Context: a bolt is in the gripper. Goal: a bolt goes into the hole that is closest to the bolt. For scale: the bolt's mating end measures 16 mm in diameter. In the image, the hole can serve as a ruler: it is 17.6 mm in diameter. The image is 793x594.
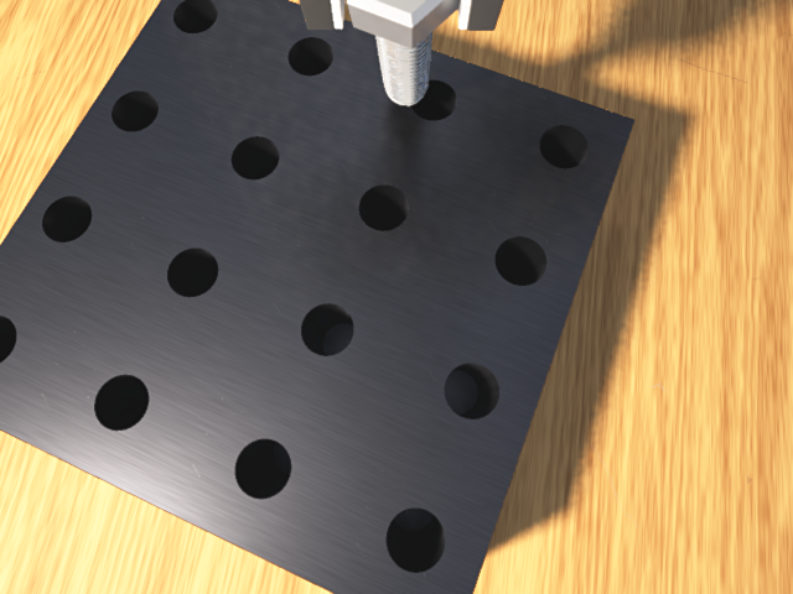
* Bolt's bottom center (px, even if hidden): [406, 83]
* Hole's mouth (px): [433, 100]
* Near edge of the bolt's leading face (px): [405, 104]
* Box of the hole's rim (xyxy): [409, 79, 456, 120]
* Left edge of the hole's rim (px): [409, 99]
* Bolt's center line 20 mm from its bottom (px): [405, 58]
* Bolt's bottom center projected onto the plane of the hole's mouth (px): [406, 95]
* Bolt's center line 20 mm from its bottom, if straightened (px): [406, 38]
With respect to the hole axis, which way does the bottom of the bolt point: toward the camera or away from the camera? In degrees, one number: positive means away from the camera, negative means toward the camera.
19
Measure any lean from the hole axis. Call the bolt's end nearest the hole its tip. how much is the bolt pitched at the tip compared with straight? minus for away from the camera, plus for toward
-19°
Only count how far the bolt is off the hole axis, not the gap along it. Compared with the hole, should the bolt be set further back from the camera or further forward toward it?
Further forward
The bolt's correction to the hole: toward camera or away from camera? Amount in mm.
Toward camera, 1.3 mm.
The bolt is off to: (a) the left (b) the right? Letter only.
a
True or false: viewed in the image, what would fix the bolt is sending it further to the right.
True
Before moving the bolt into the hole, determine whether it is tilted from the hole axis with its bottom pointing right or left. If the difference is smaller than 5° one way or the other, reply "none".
none
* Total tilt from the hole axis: 19°
